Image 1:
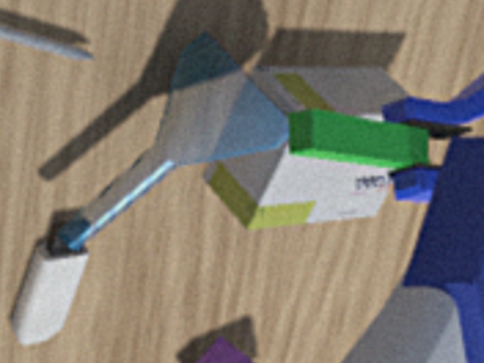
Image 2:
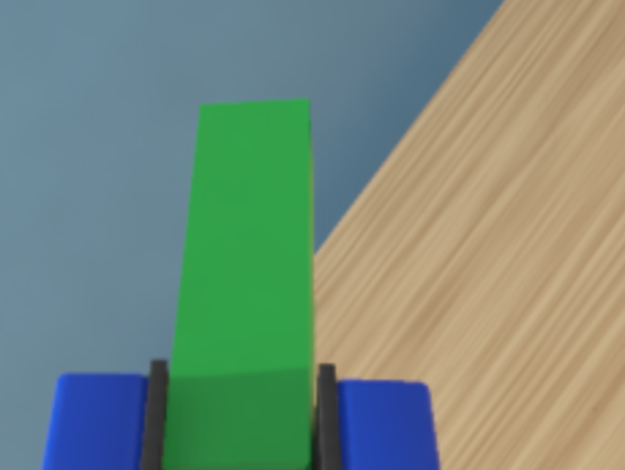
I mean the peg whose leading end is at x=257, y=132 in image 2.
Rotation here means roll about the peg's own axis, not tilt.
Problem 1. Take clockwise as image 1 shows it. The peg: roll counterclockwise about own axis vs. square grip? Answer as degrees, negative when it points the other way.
-5
